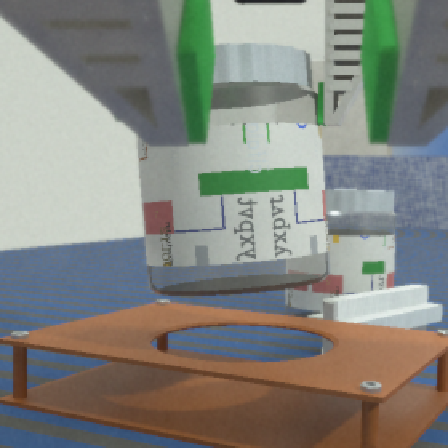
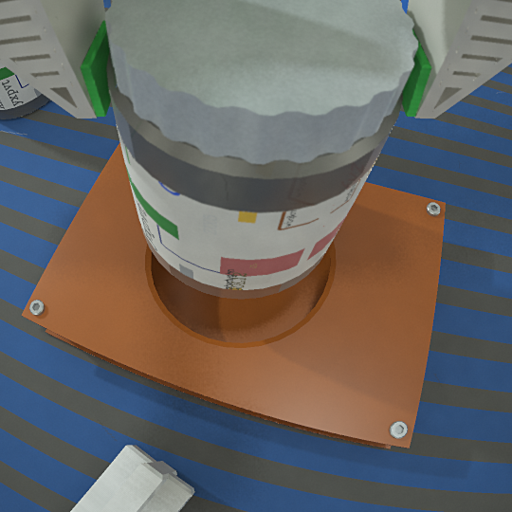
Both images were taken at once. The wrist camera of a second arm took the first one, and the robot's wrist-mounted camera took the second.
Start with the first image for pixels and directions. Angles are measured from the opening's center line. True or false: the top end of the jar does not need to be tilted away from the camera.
True
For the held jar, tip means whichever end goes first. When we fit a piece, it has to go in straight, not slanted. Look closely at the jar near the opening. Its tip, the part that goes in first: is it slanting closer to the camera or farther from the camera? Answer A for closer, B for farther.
A
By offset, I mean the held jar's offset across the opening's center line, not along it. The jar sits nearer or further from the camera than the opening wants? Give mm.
Nearer, 7 mm.
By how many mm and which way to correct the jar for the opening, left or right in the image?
1 mm right
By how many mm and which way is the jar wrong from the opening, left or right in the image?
1 mm left
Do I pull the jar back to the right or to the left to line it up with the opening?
right
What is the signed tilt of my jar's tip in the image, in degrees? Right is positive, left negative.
5°
